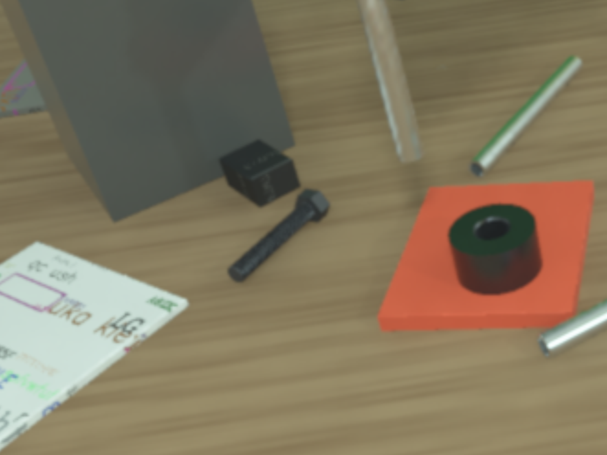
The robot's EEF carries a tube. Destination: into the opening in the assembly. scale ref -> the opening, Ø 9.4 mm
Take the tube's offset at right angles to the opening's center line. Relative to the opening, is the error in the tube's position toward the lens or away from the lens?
Away from the lens
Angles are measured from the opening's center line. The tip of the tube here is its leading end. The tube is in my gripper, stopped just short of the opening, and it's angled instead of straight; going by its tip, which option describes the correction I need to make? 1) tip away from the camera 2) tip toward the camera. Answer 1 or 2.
1
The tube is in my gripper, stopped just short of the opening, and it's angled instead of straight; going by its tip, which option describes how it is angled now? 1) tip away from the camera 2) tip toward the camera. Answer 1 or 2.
2
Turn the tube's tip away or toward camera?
away
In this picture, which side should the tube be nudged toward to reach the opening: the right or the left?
It should be nudged toward the right.
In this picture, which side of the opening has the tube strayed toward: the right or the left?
It has strayed toward the left.
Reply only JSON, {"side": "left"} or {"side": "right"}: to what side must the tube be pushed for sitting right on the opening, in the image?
{"side": "right"}
